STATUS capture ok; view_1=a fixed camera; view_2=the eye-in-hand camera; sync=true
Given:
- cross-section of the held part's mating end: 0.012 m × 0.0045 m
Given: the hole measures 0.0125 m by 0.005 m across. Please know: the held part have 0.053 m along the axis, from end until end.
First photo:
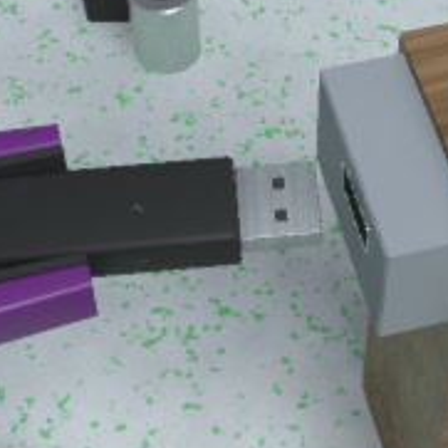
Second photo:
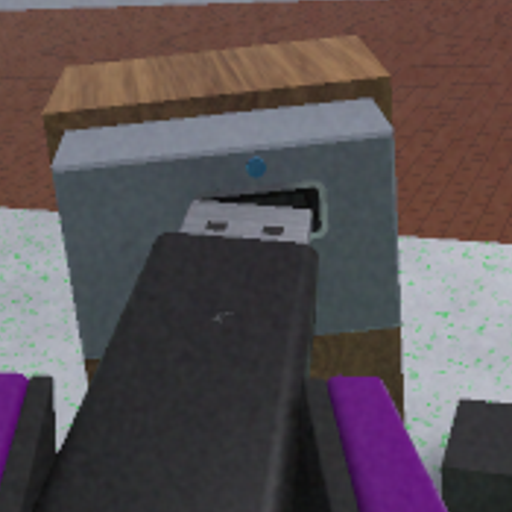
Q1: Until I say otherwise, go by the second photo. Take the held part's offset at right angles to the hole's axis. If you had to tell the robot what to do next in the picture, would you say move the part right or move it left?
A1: I'd say move it right.
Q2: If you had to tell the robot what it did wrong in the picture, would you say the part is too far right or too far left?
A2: I'd say it's too far left.
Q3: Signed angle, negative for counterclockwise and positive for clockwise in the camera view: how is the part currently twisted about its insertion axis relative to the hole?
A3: 7°
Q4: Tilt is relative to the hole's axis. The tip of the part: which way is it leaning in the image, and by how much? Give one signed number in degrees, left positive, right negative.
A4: -10°
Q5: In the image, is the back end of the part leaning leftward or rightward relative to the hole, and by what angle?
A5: Leftward, 10°
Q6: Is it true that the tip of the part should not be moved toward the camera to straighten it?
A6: Yes
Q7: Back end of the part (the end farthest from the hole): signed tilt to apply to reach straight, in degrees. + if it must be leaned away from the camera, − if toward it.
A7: -2°
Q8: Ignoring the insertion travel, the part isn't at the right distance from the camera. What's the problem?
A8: It's too close to the camera.
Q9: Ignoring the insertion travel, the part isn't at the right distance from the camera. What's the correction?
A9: Move it farther from the camera.
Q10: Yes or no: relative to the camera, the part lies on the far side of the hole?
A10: No
